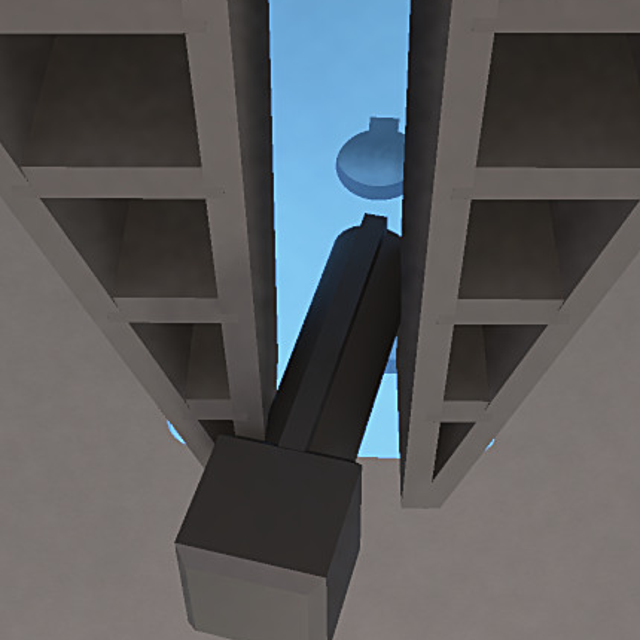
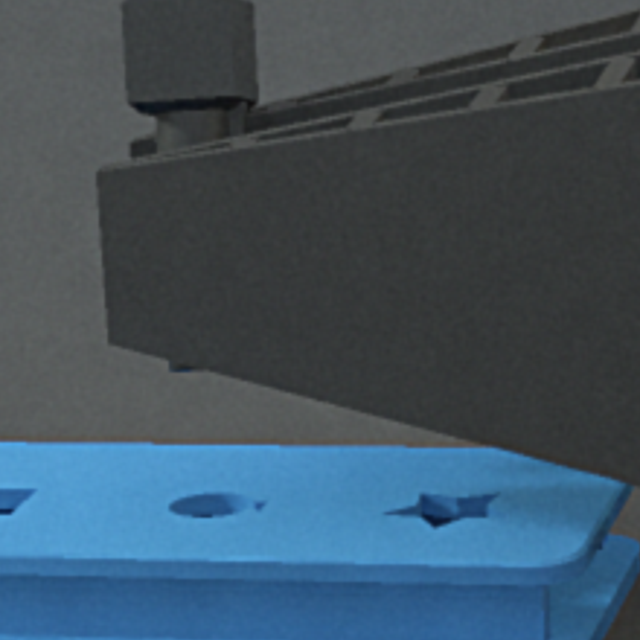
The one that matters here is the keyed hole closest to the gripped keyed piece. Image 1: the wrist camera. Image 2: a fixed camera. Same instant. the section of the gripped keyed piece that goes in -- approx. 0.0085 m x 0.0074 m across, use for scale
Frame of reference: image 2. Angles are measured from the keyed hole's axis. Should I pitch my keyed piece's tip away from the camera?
Yes.
